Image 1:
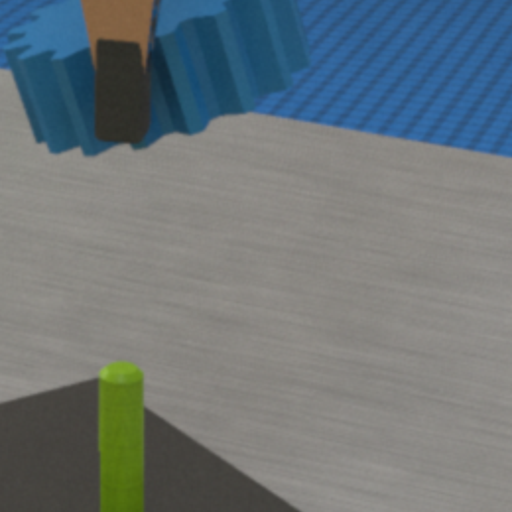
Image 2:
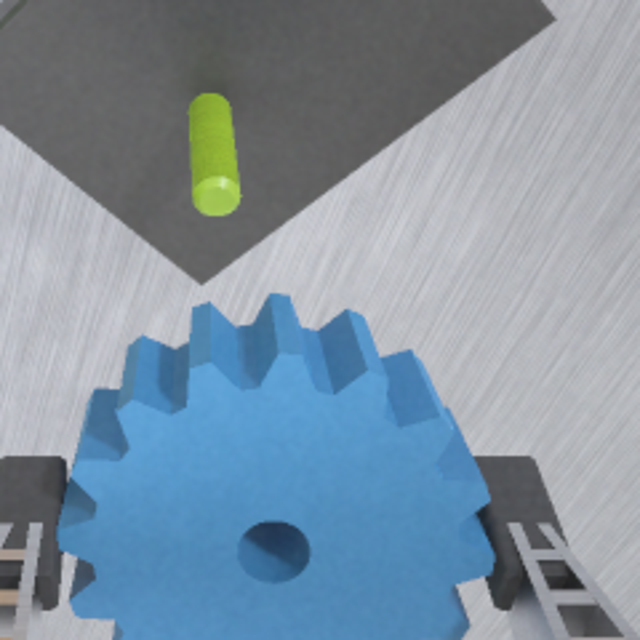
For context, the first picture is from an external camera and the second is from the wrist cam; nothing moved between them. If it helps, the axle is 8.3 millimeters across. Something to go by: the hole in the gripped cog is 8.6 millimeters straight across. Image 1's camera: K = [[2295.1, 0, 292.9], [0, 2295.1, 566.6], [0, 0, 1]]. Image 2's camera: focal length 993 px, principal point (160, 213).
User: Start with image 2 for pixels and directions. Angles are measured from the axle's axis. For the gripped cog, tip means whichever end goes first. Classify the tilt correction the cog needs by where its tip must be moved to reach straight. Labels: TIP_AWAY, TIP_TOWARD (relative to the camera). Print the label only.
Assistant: TIP_TOWARD
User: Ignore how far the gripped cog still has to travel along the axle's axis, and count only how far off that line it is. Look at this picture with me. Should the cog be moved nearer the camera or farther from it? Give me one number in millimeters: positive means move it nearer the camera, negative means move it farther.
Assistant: +8.8 mm
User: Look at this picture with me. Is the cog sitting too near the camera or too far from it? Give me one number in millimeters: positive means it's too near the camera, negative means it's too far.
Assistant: -8.8 mm
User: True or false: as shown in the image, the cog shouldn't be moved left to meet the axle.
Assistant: False
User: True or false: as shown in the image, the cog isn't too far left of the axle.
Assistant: True
